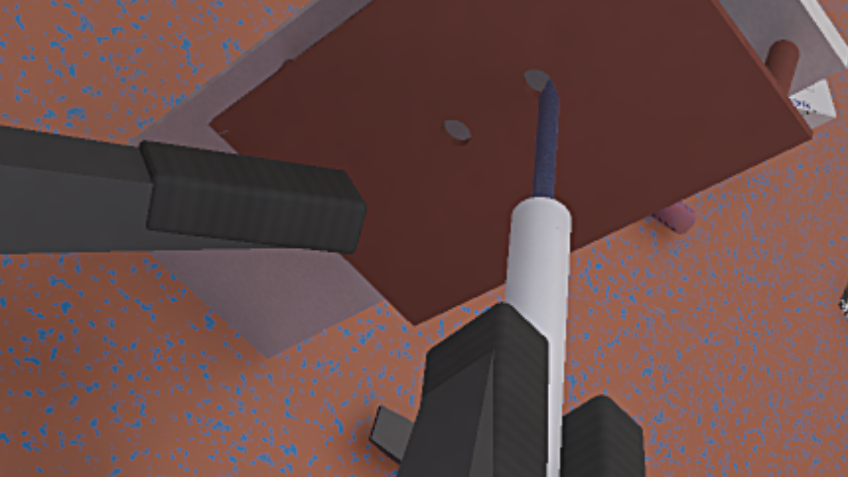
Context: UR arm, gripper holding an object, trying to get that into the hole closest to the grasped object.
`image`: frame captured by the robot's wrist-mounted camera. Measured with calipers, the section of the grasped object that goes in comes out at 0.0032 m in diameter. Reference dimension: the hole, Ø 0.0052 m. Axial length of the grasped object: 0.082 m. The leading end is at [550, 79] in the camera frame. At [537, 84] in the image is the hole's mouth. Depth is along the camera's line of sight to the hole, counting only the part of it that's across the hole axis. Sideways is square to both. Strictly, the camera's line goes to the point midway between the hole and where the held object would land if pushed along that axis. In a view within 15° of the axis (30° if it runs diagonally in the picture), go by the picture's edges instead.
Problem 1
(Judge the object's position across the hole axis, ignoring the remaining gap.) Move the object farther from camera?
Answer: Yes

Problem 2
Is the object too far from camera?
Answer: No

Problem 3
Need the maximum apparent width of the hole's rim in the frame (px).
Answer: 33 px

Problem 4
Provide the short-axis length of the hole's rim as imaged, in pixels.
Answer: 27 px

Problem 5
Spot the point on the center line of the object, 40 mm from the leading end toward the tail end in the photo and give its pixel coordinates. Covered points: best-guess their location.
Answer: [538, 267]

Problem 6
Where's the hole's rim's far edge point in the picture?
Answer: [531, 95]

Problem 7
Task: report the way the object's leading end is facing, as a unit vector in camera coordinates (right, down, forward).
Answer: [0.04, -0.80, 0.59]

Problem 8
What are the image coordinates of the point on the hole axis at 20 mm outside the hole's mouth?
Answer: [497, 161]

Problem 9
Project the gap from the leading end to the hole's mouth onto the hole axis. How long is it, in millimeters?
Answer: 1.1 mm

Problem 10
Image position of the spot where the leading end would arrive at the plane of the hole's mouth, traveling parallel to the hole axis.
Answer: [552, 75]

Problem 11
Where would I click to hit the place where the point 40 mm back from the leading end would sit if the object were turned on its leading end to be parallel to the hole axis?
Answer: [466, 247]
